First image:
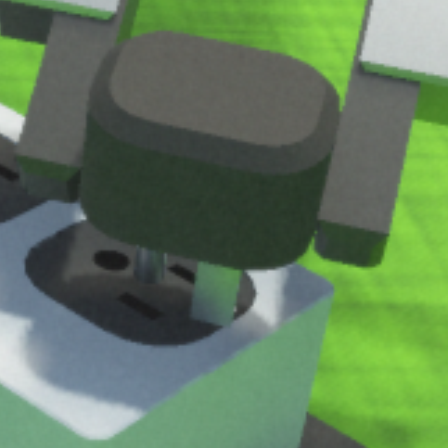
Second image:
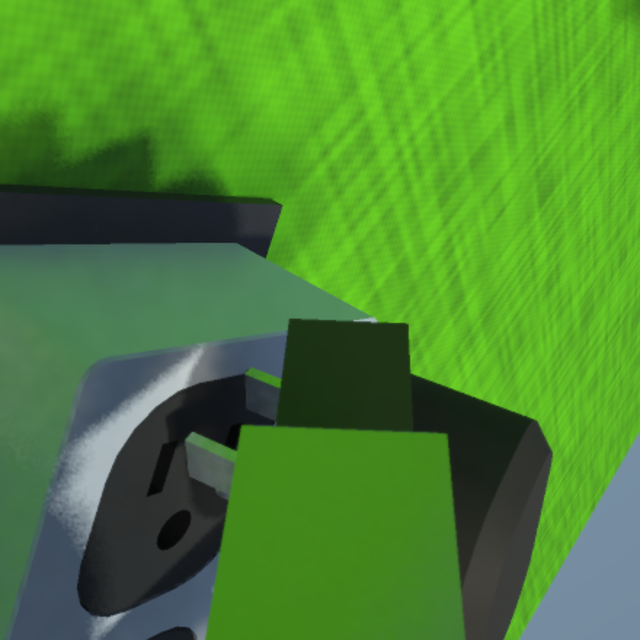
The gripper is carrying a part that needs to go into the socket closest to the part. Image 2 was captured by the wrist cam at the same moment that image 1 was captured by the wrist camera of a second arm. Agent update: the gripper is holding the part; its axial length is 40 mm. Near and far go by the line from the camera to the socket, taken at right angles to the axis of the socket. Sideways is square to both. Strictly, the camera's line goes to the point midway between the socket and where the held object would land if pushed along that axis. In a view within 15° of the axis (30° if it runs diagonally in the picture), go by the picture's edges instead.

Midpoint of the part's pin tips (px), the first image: (186, 284)
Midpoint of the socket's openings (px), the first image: (140, 276)
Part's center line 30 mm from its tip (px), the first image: (209, 138)
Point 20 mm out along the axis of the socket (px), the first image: (158, 167)
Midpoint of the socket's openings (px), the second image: (186, 491)
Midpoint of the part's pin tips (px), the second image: (220, 446)
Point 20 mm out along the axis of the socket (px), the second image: (297, 579)
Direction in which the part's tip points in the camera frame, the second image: [-0.89, -0.27, 0.38]
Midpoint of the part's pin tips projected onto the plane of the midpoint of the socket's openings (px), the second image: (204, 434)
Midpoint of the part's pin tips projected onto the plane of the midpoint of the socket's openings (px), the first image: (183, 301)

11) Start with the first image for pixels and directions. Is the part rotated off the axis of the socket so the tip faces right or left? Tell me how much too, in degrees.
Right, 1°

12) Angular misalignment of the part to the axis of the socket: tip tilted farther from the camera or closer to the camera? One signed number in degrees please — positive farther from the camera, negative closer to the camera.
12

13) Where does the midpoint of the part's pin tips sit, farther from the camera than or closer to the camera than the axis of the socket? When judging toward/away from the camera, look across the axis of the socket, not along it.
Closer

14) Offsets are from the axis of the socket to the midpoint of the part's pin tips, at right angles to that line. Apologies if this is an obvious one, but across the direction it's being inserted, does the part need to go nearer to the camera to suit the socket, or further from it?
further

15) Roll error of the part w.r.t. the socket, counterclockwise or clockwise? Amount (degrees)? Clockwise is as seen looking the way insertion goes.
Counterclockwise, 27°

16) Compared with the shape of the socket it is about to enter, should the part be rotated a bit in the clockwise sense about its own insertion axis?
Yes

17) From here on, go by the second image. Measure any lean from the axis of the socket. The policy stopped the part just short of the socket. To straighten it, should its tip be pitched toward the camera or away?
Its tip should be pitched away from the camera.

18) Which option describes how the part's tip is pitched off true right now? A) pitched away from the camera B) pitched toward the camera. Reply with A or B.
B
